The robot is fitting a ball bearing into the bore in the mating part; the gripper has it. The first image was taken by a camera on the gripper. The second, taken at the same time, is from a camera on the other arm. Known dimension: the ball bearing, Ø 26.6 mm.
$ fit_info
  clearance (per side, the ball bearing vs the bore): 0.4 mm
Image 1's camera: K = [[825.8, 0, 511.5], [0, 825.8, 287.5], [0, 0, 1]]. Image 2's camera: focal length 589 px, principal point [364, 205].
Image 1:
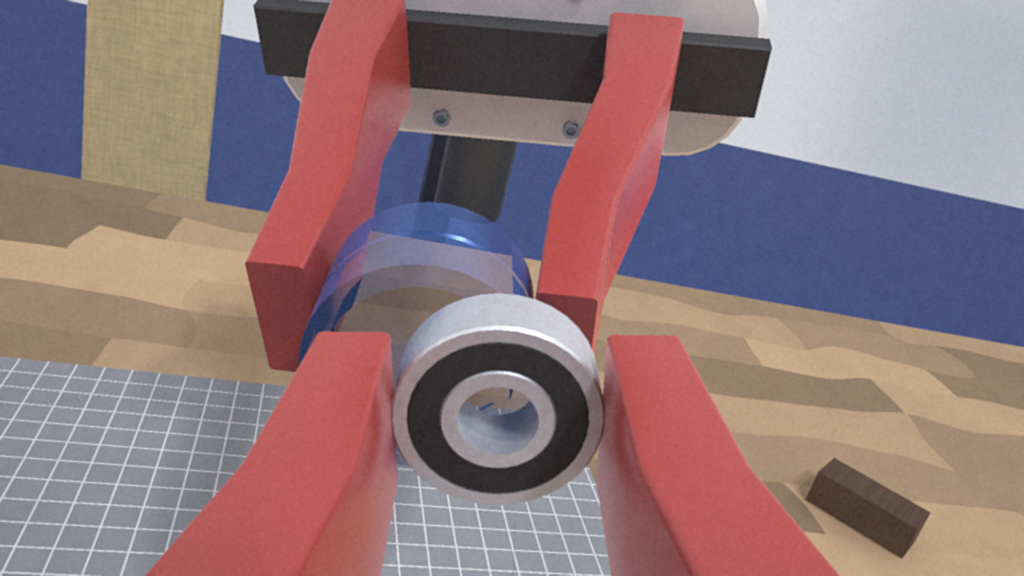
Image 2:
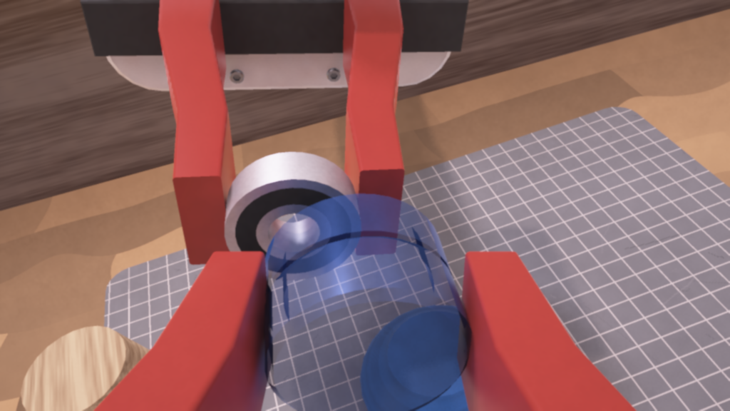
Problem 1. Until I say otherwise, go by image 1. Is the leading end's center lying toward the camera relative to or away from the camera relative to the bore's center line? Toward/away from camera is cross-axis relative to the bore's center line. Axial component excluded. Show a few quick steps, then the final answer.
Image 1: leading end at [498, 383], bore at [419, 372]
Image 2: leading end at [294, 233], bore at [354, 264]
Let g be the gap along the axis, d the offset away from image 1's camera, and s the offset to the right in image 1
s ≈ 10.9 mm
In image 1 it looks -0.1 mm out along the axis: 0.55 g + 0.83 d - 0.07 s = -0.1
In image 2 it looks 8.0 mm out along the axis: 0.7 g - 0.71 d + 0.05 s = 8.0
Solving: g = 6.9 mm, d = -3.7 mm
Answer: Toward
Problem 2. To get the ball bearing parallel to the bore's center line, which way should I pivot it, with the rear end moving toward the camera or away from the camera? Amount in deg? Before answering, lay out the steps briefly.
Leading end at [498, 383]
10 mm back along its center line: [497, 426]
If it were straight, that would be at [498, 428]
The difference has a component of 1.8 px toward the camera
At about 6.66 px/mm, that's 1.8 / 6.66 = 0.3 mm
Its rear end leans asin(0.3 / 10) = 2° that way, so its leading end points away from the camera
Answer: Away, 2 deg
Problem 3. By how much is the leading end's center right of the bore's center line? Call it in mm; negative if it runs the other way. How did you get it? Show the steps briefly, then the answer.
Leading end at [498, 383], bore at [419, 372]
Gap along the axis ≈ 6.8 mm
Pushed straight in, it lands at [498, 355]
Its miss has a component of 77.2 px right
Scale that way ≈ 7.1 px/mm
Offset = 77.2 / 7.1 = 10.9 mm
Answer: 10.9
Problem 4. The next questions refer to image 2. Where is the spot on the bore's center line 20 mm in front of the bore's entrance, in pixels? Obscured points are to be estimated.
[343, 200]
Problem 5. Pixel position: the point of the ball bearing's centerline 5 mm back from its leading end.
[293, 216]
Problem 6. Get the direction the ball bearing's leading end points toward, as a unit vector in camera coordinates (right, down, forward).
[0.13, 0.64, -0.76]
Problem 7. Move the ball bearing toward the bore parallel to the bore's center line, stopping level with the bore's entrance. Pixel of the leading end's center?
[295, 257]
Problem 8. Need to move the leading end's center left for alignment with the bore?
No
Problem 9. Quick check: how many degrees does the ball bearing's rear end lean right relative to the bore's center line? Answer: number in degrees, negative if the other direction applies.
0
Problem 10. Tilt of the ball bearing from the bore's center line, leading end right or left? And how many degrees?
0 deg
